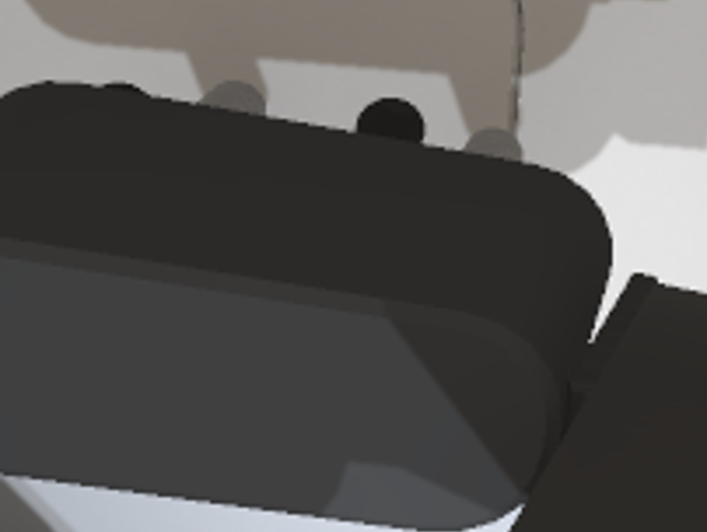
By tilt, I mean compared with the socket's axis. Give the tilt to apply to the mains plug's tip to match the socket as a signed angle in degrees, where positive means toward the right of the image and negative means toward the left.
-9°
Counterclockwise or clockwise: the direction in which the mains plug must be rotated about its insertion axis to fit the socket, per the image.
counterclockwise
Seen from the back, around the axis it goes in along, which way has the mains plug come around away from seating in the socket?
Clockwise
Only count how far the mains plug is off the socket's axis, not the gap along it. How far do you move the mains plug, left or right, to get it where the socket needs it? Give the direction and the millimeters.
8.0 mm left
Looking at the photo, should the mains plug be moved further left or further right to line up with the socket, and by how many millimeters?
Further left, 8.0 mm
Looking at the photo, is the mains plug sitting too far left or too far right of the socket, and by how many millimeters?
Too far right, 8.0 mm
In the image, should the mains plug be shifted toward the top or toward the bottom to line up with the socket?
Toward the top
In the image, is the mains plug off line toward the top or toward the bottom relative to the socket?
Toward the bottom
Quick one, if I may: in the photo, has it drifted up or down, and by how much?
Down, 0.7 mm
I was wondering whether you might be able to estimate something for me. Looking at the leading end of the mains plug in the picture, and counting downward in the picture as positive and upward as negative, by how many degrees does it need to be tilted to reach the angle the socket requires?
+5°
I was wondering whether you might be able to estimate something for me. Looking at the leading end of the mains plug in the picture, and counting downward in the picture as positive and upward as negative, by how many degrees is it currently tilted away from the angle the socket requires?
-5°
